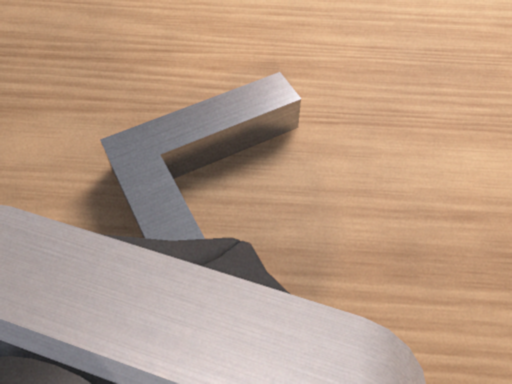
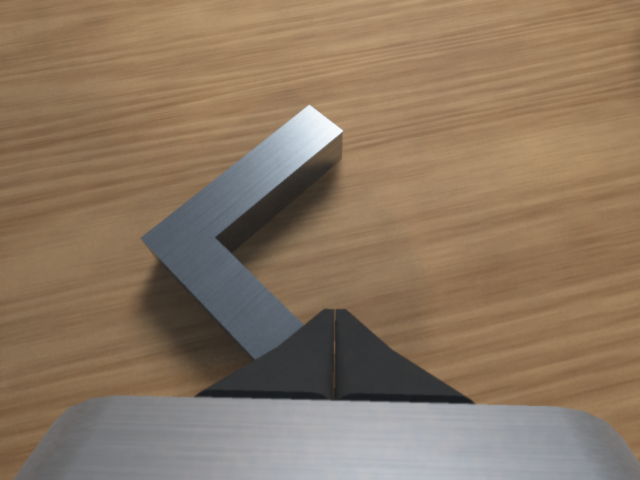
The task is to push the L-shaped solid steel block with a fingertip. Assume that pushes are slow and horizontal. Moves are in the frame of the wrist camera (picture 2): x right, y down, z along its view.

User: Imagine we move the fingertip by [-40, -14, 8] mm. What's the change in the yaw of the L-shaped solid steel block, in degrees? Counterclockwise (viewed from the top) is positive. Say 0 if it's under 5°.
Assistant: -36

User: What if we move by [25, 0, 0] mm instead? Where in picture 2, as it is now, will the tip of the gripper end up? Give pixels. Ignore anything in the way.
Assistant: [417, 315]
